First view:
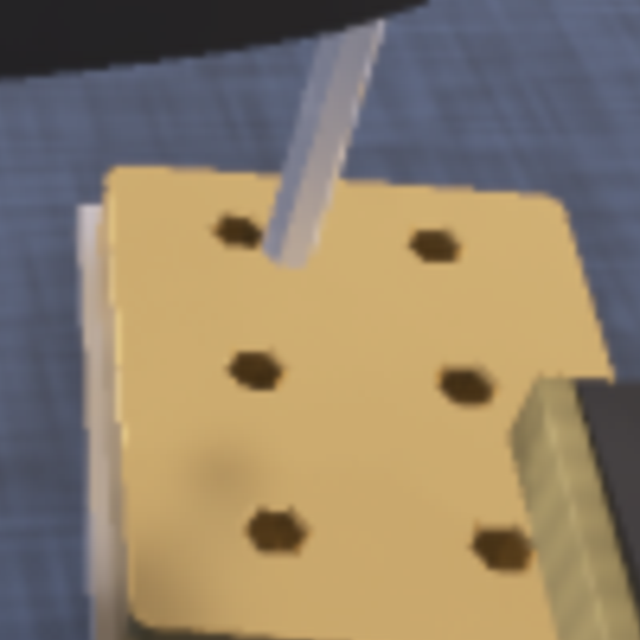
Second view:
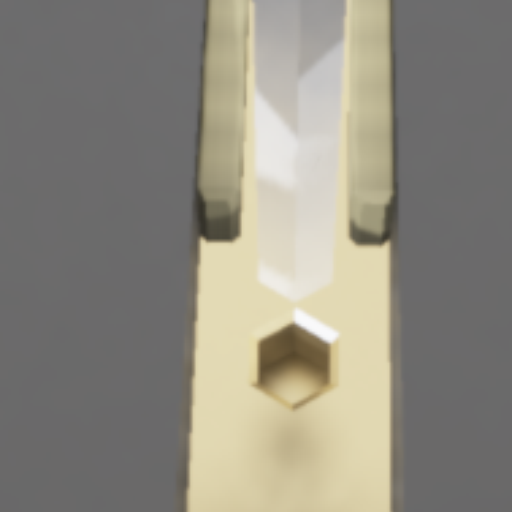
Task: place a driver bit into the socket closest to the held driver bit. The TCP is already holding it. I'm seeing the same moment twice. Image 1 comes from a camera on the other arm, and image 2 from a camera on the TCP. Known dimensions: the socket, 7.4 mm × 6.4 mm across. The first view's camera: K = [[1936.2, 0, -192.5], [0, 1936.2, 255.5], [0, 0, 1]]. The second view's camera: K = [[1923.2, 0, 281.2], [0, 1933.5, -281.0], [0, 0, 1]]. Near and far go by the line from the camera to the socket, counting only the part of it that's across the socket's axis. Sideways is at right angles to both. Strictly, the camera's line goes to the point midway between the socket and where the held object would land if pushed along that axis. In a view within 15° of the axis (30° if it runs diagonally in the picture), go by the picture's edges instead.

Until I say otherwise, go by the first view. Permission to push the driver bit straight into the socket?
Yes. It's lined up and straight, so slide it straight in.
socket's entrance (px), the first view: (255, 367)
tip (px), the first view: (287, 253)
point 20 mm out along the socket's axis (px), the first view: (287, 259)
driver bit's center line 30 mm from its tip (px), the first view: (342, 64)
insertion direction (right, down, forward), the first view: [-0.03, 0.71, 0.71]
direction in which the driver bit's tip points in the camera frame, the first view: [-0.03, 0.71, 0.70]
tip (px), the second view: (295, 263)
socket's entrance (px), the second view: (293, 359)
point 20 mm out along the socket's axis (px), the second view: (296, 265)
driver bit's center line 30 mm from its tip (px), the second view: (298, 79)
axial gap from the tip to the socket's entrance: 21.0 mm
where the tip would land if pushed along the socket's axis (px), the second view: (293, 361)
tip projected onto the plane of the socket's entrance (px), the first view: (254, 366)
